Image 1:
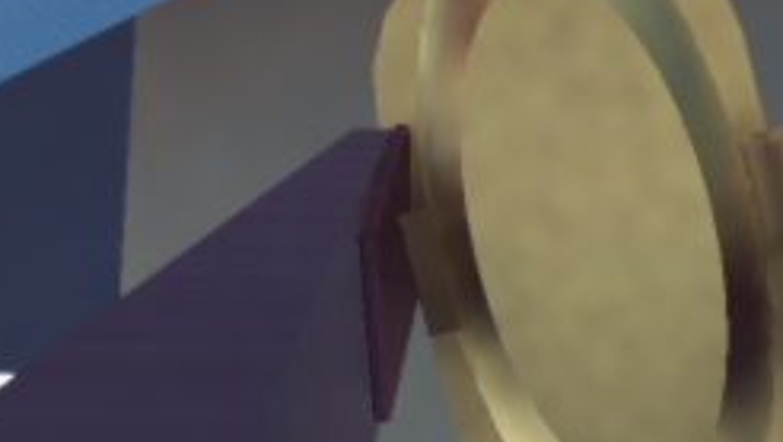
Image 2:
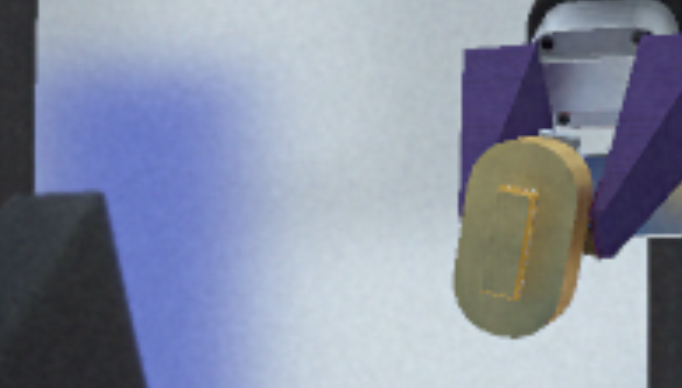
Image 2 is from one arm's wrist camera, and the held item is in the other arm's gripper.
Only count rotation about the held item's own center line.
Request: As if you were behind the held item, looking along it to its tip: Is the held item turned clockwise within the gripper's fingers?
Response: No

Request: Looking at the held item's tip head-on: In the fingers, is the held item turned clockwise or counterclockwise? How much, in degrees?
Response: Clockwise, 14 degrees

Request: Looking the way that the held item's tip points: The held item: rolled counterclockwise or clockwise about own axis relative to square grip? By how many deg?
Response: Counterclockwise, 14 degrees

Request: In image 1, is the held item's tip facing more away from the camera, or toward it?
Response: Away

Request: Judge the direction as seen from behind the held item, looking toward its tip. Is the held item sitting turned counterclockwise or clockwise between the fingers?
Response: Counterclockwise
